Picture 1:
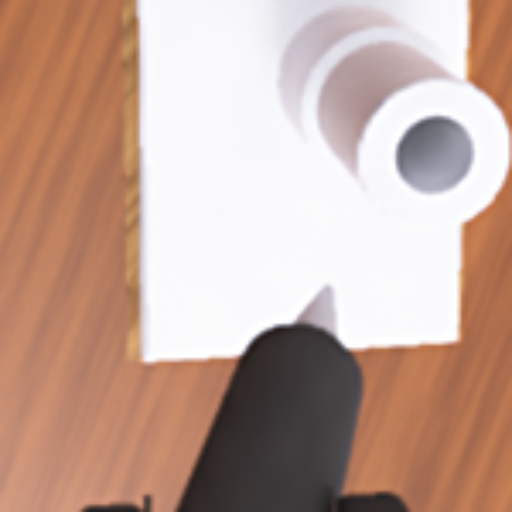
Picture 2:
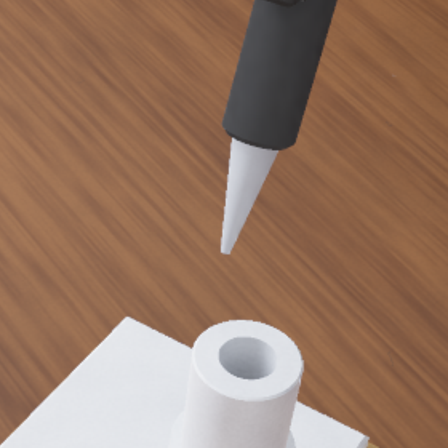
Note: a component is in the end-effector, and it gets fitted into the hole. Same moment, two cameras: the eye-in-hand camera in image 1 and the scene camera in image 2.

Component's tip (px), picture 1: (328, 289)
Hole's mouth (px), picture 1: (435, 155)
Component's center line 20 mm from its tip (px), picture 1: (303, 369)
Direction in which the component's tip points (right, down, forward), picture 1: [0.23, -0.20, 0.95]
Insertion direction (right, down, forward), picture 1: [-0.13, -0.17, 0.98]
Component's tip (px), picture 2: (225, 252)
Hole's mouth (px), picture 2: (247, 357)
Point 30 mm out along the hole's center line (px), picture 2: (271, 222)
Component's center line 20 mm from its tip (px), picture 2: (254, 146)
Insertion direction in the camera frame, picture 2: [-0.05, 0.72, 0.69]
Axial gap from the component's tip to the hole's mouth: 6.4 mm
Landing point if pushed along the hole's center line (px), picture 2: (221, 278)
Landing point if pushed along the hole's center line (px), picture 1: (315, 269)
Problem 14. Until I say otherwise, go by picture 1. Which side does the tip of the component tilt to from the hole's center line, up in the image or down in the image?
Up
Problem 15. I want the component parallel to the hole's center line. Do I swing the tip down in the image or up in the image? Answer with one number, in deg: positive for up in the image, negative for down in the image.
-2
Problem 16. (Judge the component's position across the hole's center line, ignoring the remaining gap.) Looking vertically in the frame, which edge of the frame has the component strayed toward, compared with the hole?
The bottom edge
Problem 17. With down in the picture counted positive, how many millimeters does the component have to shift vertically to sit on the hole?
-13.9 mm
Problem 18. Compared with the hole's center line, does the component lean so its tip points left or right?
Right
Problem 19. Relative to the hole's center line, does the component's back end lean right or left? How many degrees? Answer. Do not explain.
Left, 21 degrees
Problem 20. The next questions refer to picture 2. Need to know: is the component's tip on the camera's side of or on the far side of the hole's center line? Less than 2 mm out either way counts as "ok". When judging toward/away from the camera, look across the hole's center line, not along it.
Far side
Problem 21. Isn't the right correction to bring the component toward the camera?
Yes
